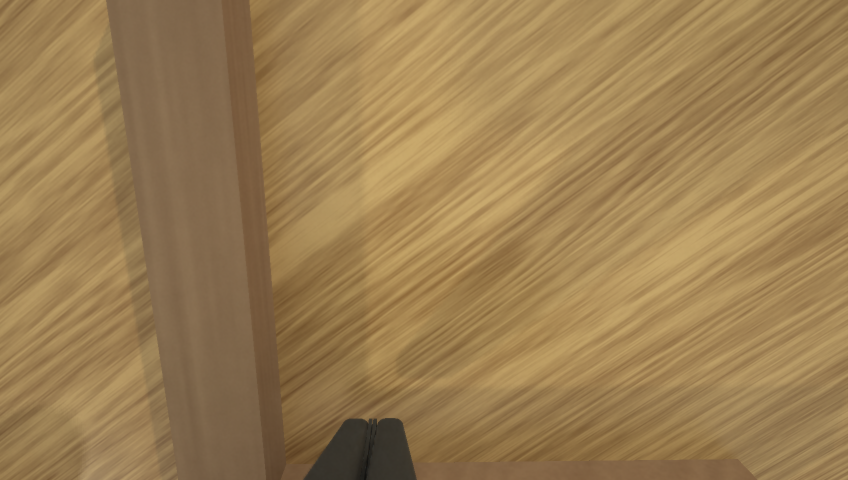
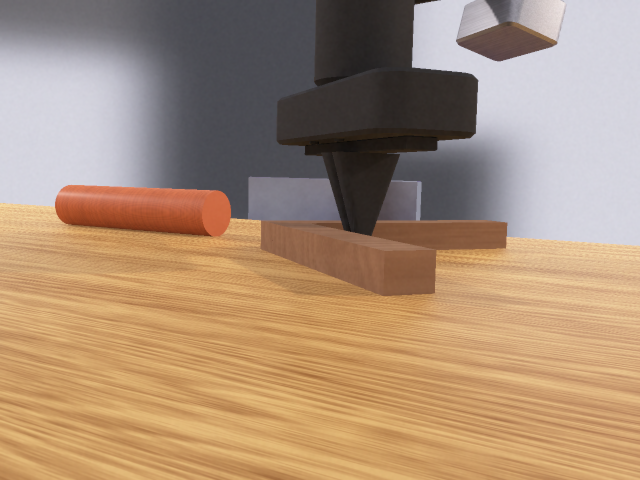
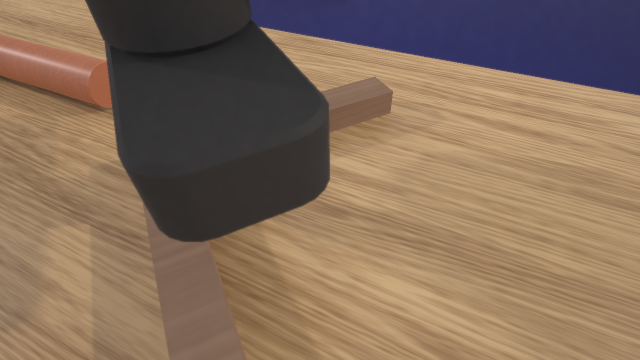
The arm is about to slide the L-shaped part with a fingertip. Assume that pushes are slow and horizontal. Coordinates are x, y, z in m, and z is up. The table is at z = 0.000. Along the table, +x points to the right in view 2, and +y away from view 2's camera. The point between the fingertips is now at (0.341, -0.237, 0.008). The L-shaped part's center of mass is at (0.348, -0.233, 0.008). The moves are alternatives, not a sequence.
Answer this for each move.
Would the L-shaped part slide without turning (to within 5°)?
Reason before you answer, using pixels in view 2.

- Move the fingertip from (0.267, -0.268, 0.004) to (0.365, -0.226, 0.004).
Center of mass: (369, 241)
Path: (204, 252) to (400, 248)
The line of the push goes through the center of mass.
That leaves almost no lever to turn it.
Answer: Yes

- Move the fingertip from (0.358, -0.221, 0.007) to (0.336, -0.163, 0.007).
Center of mass: (369, 241)
Path: (386, 241) to (341, 231)
Looking along the push, its line passes 0.014 m right of the center of mass.
Pushing on the right turns it counterclockwise.
Answer: No

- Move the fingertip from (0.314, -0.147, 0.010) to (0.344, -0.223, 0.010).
Center of mass: (369, 241)
Path: (307, 225) to (360, 237)
The line of the push goes through the center of mass.
That leaves almost no lever to turn it.
Answer: Yes

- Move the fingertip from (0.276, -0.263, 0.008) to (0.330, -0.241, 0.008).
Center of mass: (369, 241)
Path: (224, 243) to (335, 241)
Looking along the push, its line passes 0.001 m right of the center of mass.
That leaves almost no lever to turn it.
Answer: Yes

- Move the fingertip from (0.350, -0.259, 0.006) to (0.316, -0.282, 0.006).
Center of mass: (369, 241)
Path: (377, 250) to (306, 254)
Looking along the push, its line passes 0.022 m left of the center of mass.
Pushing on the left turns it clockwise.
Answer: No
